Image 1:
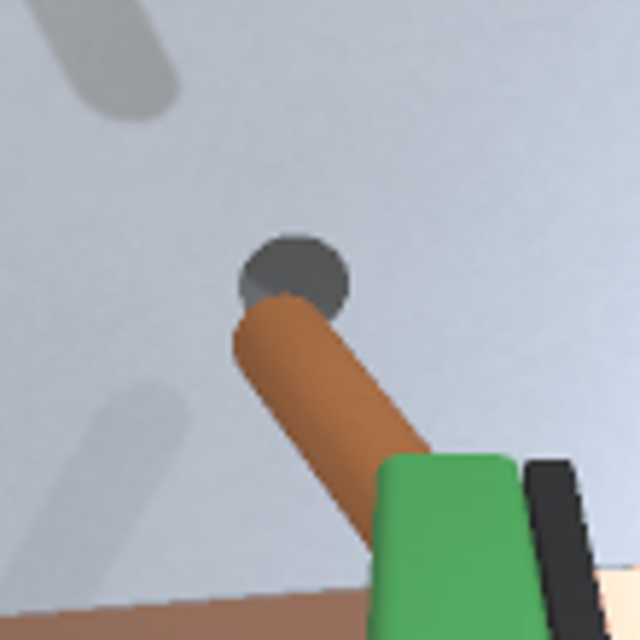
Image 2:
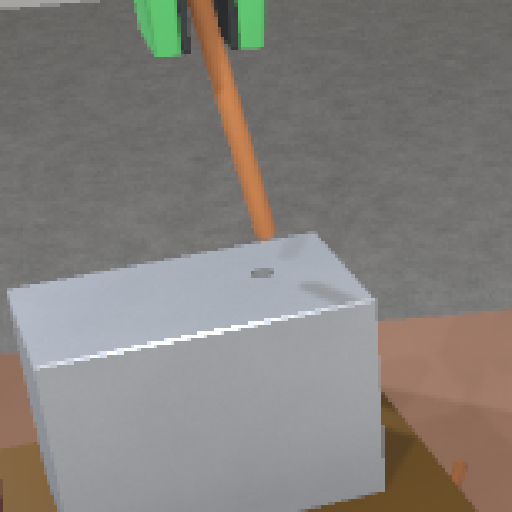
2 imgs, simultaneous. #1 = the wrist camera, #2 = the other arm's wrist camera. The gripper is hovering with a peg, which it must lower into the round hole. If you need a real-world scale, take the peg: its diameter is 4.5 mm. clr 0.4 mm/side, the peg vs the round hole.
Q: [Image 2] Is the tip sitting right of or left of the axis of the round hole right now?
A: right
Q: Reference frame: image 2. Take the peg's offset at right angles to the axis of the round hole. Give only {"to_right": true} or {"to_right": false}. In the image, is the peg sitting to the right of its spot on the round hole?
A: {"to_right": true}
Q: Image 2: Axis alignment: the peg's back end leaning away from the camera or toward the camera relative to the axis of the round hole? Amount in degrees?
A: toward, 9 deg
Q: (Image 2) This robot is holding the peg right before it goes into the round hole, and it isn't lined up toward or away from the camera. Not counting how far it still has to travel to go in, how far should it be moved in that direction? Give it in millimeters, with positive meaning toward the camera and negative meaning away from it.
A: -1.5 mm
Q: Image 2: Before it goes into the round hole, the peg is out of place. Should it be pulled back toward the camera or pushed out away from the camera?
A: Pushed out
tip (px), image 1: (278, 339)
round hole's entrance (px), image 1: (294, 285)
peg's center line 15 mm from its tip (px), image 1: (370, 460)
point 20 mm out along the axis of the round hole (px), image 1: (327, 488)
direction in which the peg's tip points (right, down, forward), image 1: [-0.23, -0.33, 0.92]
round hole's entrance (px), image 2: (262, 273)
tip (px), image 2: (266, 234)
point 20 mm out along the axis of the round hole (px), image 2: (253, 183)
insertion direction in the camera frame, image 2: [0.06, 0.81, 0.58]
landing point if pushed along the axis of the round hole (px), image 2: (270, 275)
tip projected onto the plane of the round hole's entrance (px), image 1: (265, 252)
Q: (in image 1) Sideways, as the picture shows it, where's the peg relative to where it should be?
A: Too far left
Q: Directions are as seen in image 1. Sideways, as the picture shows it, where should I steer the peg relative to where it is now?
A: Further right
